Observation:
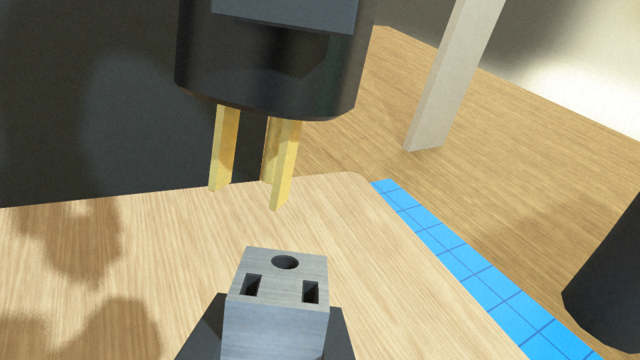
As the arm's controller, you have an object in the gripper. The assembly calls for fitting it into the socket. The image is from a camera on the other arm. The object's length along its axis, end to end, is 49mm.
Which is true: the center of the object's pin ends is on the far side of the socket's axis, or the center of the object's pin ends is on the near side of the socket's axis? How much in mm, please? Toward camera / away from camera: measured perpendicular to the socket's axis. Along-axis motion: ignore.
0 mm
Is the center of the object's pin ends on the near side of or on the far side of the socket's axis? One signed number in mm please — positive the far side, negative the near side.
0
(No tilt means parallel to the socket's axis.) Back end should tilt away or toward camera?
away
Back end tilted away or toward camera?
toward
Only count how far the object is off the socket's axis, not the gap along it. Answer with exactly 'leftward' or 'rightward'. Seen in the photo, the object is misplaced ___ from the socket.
leftward
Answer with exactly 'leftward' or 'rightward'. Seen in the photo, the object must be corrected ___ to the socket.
rightward
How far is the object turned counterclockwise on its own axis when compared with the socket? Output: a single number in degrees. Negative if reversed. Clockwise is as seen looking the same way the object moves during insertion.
-15.8
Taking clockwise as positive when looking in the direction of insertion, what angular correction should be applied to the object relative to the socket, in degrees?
-15.8°
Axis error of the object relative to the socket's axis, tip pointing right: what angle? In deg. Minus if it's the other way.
-2.9
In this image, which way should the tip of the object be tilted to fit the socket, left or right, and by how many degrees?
Right, 2.9 degrees
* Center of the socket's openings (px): [282, 274]
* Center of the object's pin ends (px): [259, 188]
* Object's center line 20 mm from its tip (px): [274, 93]
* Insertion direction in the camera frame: [-0.15, 0.95, 0.29]
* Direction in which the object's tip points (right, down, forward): [-0.20, 0.92, 0.32]
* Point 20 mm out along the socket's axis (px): [294, 192]
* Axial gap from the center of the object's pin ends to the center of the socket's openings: 20 mm
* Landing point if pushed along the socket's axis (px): [250, 272]
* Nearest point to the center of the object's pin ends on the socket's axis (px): [294, 192]
